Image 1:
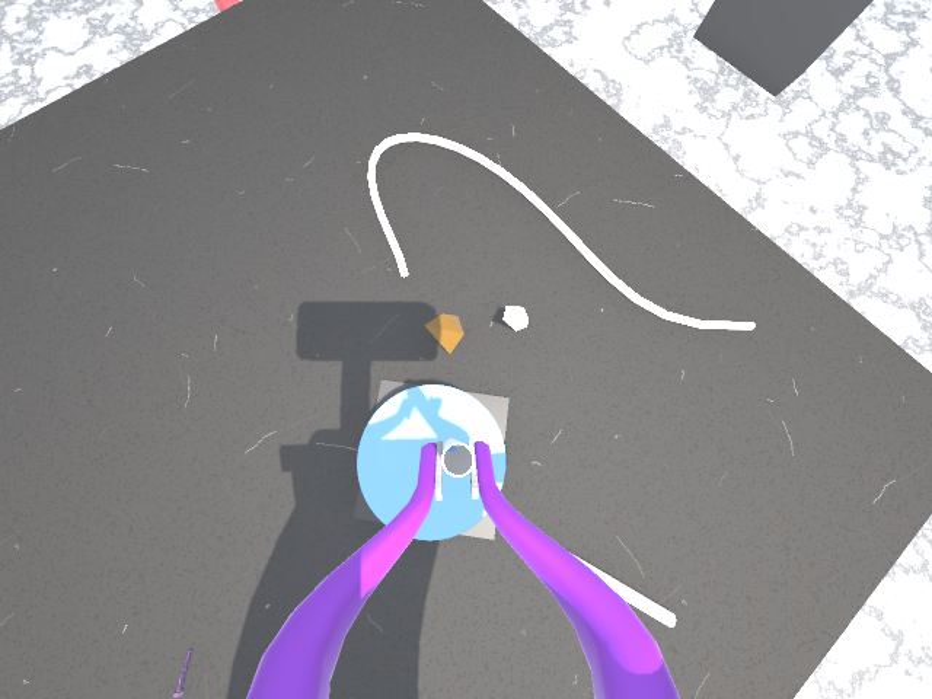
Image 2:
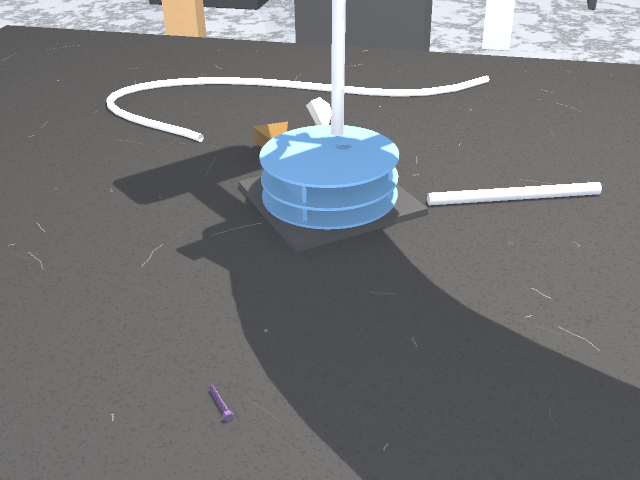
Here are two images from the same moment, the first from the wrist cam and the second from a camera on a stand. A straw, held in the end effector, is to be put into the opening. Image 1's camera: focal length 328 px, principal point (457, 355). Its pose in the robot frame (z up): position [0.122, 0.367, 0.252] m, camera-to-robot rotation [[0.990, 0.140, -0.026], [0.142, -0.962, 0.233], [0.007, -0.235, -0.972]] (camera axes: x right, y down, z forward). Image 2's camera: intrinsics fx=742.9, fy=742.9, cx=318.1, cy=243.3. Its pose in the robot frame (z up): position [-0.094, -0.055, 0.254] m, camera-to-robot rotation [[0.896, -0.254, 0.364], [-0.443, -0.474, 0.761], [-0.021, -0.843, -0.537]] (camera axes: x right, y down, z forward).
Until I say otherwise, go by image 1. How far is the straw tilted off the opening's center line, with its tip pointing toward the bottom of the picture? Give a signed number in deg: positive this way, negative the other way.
0
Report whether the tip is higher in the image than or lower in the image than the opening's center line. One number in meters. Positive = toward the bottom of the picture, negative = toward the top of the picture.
-0.006
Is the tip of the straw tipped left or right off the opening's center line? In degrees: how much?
Left, 1°
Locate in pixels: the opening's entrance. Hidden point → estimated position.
(453, 454)
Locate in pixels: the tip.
(451, 445)
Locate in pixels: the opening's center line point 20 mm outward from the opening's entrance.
(453, 456)
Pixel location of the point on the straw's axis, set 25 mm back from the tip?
(452, 447)
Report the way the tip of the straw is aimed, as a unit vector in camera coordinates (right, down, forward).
[-0.03, 0.24, 0.97]
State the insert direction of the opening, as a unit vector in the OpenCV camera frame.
[-0.01, 0.23, 0.97]
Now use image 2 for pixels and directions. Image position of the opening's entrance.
(343, 146)
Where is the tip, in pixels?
(337, 133)
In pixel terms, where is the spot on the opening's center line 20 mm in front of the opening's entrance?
(343, 118)
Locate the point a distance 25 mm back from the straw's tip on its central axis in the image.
(337, 98)
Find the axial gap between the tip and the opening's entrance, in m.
0.008 m
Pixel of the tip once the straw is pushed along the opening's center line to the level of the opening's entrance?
(337, 143)
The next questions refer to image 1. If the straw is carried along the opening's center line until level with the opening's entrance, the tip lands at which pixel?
(451, 445)
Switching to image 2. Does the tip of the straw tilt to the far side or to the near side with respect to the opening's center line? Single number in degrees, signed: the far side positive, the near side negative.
-1
